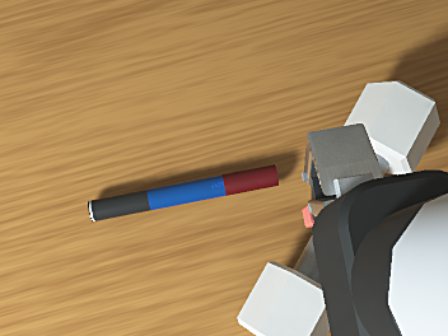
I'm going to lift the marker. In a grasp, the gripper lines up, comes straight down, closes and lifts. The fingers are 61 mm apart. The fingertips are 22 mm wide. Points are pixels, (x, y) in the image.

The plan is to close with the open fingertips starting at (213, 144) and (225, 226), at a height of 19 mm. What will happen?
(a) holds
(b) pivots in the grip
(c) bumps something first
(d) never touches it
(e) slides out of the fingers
d
